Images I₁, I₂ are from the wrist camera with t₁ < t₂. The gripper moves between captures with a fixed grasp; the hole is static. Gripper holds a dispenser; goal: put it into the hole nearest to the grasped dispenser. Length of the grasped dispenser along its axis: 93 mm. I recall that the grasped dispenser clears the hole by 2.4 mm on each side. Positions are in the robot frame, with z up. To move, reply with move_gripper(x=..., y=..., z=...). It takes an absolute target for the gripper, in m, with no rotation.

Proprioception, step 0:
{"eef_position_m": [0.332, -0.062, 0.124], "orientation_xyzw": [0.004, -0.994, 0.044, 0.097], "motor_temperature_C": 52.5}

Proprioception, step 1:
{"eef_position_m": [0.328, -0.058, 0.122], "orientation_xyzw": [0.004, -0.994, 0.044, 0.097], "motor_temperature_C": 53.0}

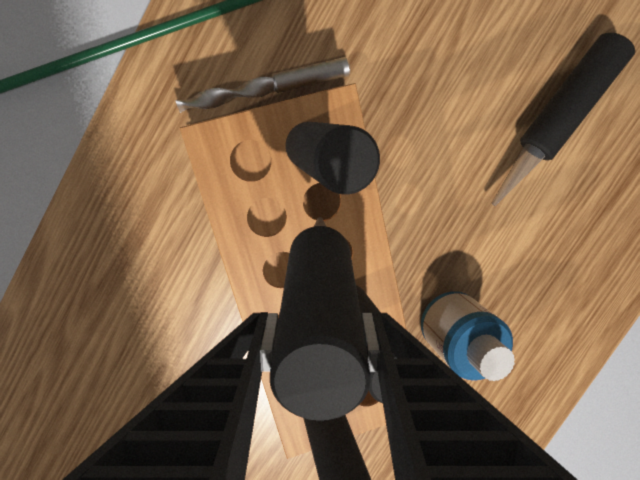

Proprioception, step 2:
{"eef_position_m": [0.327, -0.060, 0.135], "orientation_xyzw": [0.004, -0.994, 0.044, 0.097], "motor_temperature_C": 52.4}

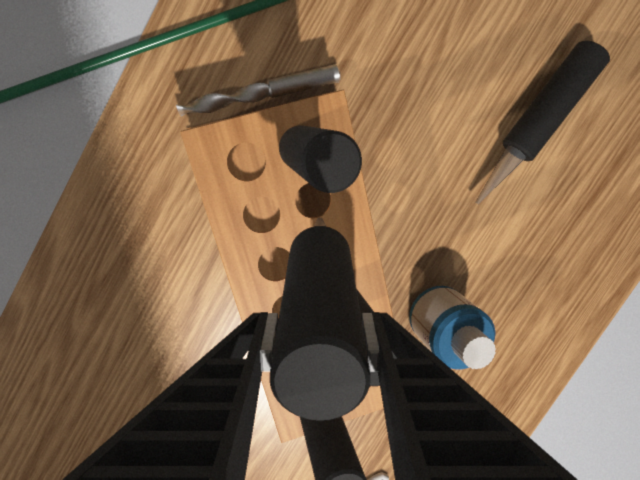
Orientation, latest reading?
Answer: [0.004, -0.994, 0.044, 0.097]
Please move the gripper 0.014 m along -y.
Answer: move_gripper(x=0.327, y=-0.074, z=0.135)
